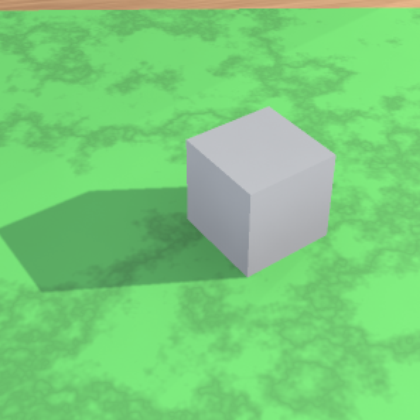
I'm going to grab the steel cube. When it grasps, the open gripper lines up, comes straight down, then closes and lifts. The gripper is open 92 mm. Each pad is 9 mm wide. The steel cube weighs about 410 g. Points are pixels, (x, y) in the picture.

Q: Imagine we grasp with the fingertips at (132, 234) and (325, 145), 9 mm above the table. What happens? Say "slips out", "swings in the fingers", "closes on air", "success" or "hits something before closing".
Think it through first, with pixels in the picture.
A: Way in: clear.
The fingers overlap it by 28 mm from their tips.
Width at the pads: 36 mm
Once gripped, the pads press on it head-on.
Weight: about 410 g
Center of mass: (258, 188), 17 mm horizontally from the middle of where it's gripped
The pads can hold that.
Answer: success
